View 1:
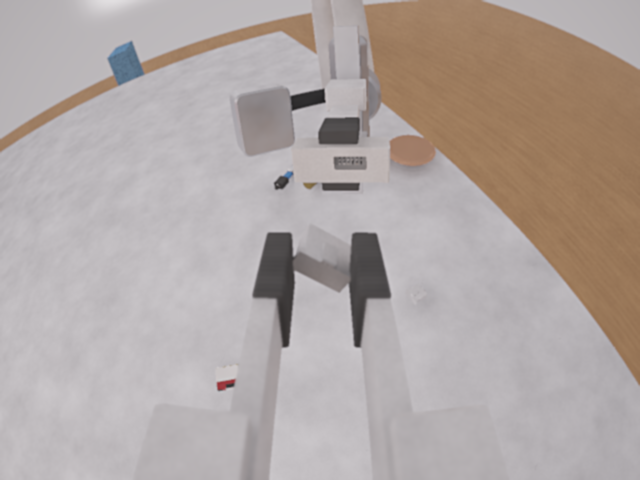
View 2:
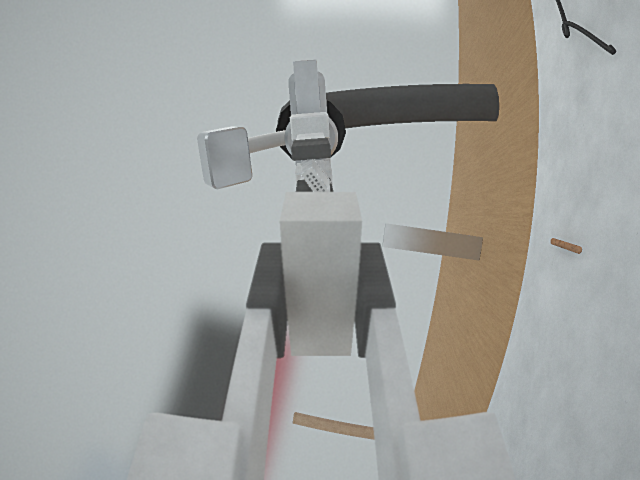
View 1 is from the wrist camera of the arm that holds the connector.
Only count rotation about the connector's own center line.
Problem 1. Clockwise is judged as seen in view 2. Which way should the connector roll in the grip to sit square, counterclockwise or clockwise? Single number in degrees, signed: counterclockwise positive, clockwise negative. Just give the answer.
-30
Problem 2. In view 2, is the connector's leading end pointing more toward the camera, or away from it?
Toward
